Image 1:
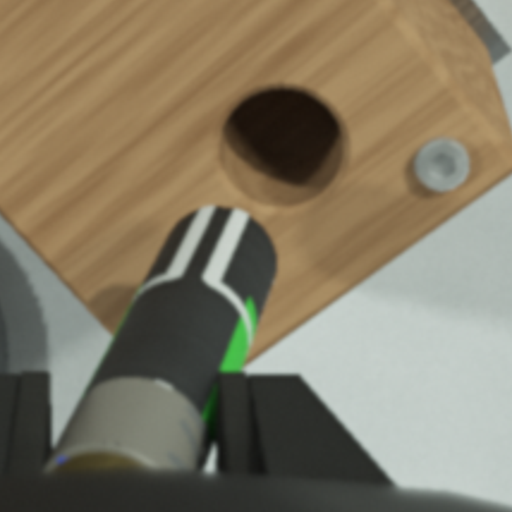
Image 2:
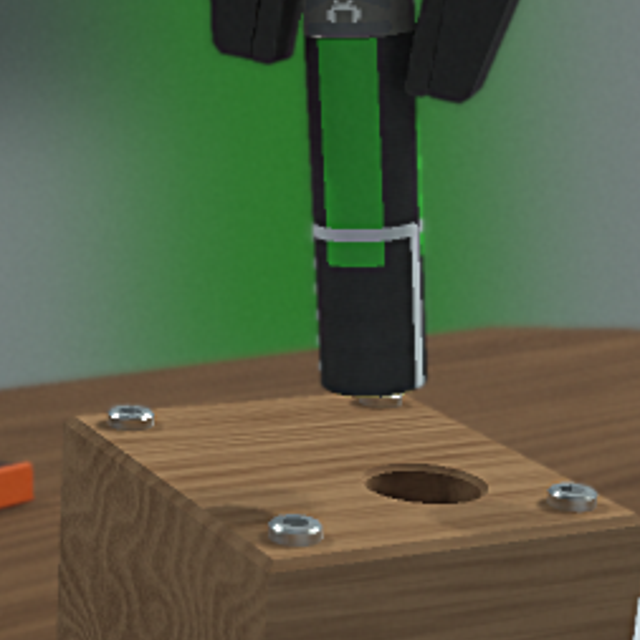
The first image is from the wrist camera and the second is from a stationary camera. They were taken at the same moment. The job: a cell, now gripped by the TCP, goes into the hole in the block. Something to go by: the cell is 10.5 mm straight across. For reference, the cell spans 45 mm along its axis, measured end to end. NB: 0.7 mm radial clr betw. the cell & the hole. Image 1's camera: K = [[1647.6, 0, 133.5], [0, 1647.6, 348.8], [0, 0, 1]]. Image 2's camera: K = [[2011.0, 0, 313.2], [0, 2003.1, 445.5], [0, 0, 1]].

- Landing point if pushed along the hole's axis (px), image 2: (365, 496)
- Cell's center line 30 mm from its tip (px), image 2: (361, 74)
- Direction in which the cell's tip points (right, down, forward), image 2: [0.05, 0.95, 0.29]
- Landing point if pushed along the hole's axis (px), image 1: (228, 214)
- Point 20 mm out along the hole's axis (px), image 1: (273, 225)
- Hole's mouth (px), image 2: (423, 483)
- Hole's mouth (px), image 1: (280, 150)
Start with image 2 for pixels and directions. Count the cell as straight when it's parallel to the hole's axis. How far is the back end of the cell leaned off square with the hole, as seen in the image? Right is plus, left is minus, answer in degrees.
-7°
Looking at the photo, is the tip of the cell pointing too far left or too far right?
It's pointing too far right.
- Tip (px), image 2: (373, 384)
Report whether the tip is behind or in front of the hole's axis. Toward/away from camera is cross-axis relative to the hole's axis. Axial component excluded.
In front
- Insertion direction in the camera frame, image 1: [0.11, -0.42, 0.90]
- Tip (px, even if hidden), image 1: (220, 258)
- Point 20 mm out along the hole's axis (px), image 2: (440, 291)
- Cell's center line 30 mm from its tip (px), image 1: (150, 415)
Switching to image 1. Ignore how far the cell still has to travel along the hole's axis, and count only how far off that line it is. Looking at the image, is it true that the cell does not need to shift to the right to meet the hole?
No
